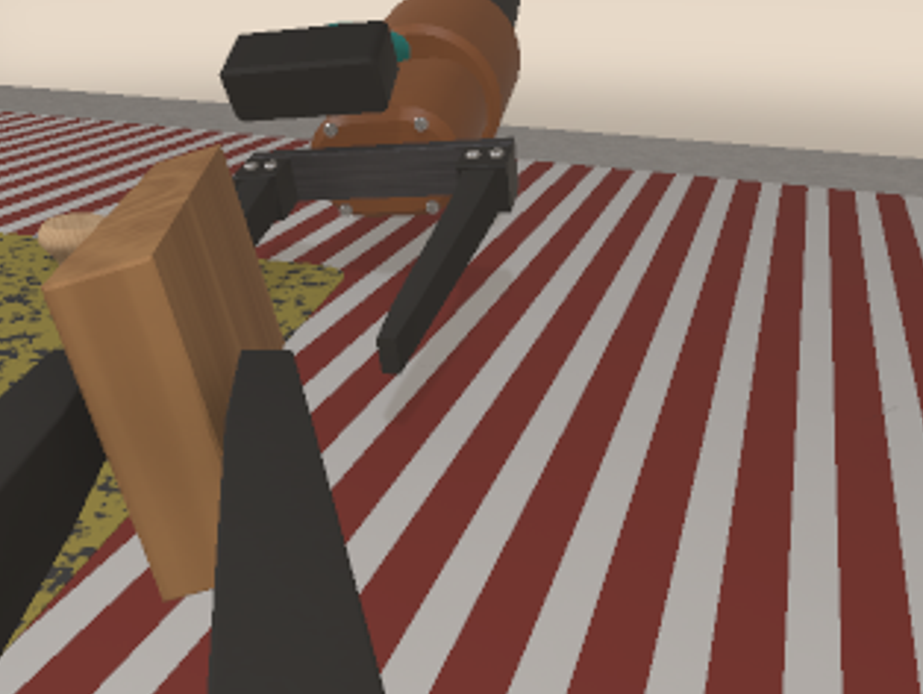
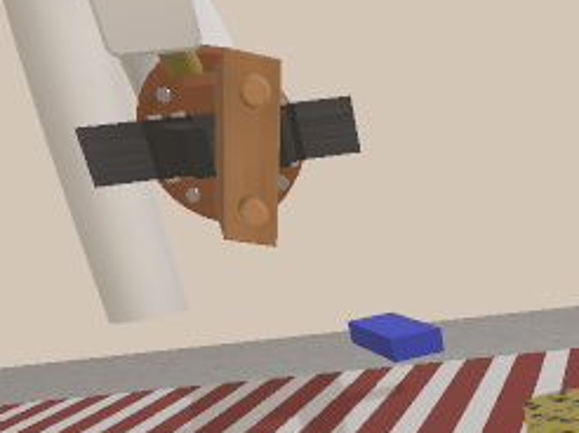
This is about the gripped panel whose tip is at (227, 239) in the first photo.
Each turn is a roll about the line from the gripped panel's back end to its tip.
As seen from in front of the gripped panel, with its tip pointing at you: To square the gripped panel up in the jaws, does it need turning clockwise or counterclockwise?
Counterclockwise
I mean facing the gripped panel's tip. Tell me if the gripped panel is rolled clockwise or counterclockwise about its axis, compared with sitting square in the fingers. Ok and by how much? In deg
Clockwise, 16 deg
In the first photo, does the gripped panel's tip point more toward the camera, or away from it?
Away
